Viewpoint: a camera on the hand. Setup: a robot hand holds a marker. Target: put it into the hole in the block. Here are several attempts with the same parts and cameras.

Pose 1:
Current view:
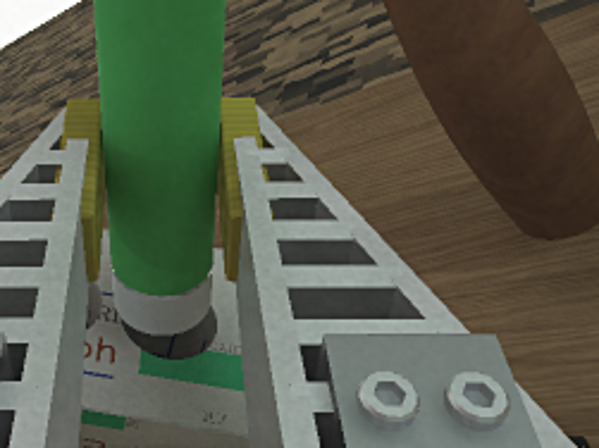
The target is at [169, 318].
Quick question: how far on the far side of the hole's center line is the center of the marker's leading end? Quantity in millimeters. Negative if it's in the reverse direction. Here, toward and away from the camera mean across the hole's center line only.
0.3

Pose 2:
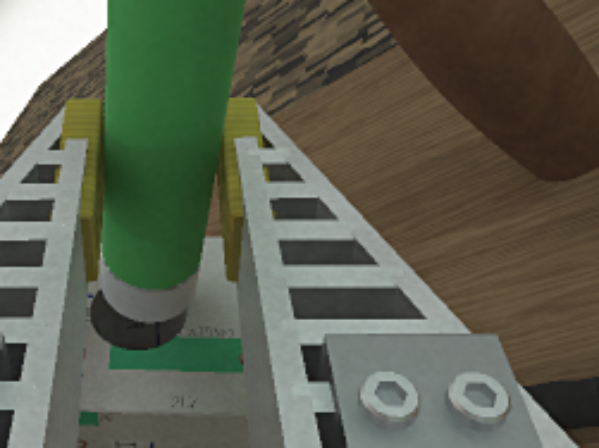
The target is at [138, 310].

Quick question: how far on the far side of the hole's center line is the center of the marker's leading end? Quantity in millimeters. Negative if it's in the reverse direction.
3.2

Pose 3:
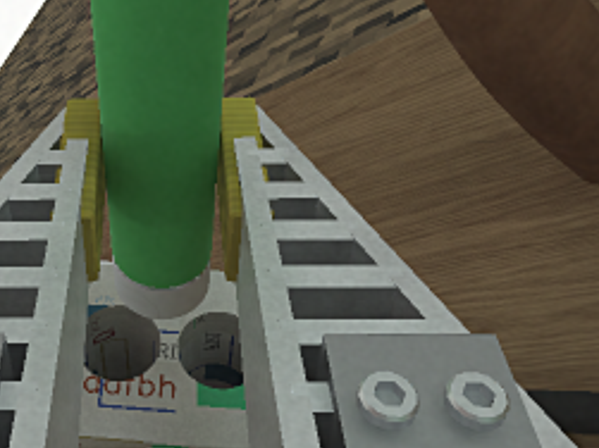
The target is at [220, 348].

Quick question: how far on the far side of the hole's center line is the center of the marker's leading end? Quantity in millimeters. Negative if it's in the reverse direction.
-1.7

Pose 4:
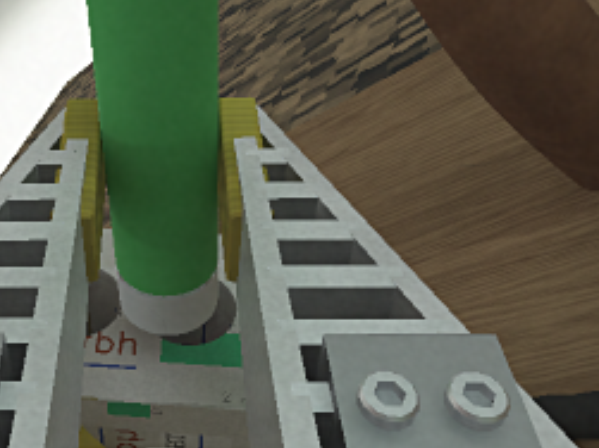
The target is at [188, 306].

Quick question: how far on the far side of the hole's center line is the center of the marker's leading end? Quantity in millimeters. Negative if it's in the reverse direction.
-3.6

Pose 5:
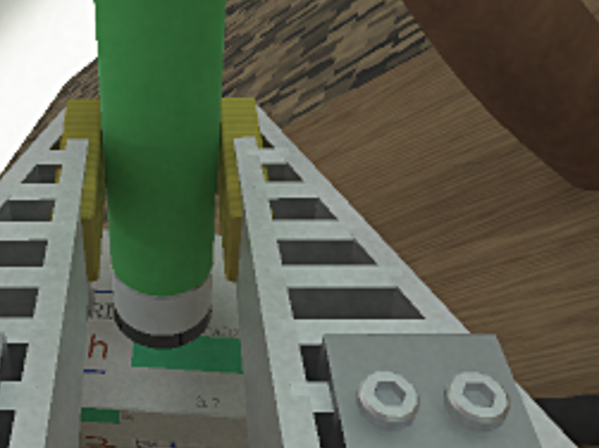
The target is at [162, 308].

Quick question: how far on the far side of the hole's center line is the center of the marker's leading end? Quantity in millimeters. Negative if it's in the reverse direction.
0.0

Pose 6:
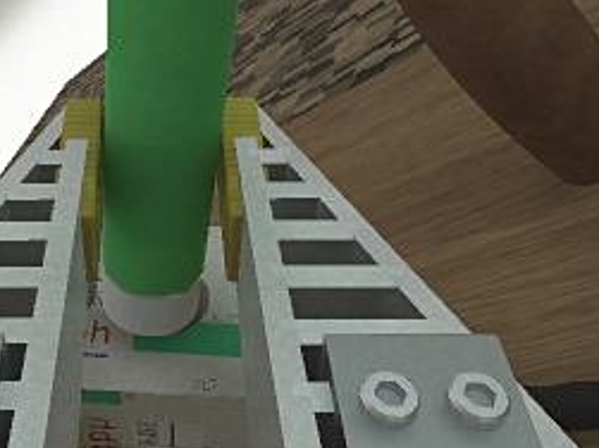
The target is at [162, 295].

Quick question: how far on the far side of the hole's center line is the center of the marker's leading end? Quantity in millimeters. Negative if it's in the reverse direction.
-5.8

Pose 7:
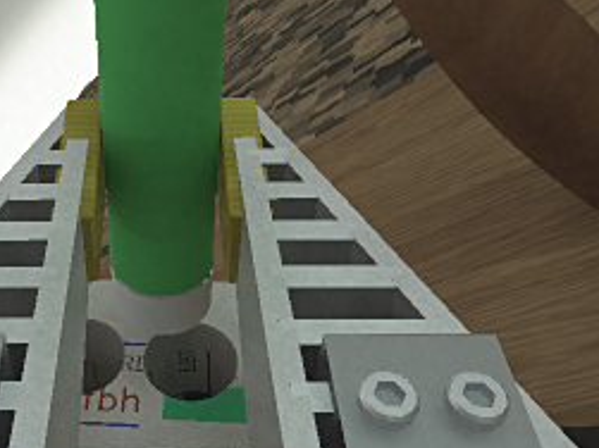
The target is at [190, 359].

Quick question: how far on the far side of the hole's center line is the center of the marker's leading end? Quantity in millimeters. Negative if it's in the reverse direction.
2.3

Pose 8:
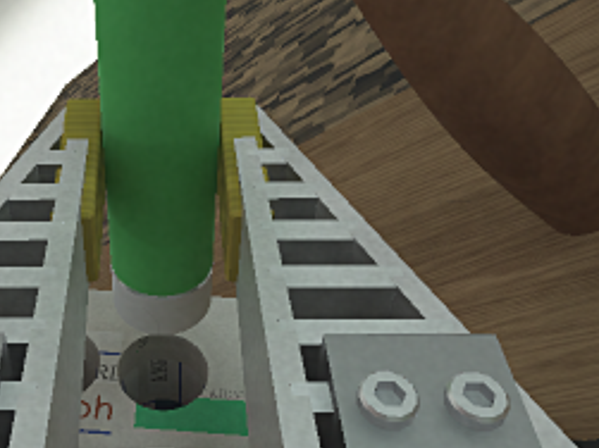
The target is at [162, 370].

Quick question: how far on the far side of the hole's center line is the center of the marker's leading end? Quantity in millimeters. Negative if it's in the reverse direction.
0.0
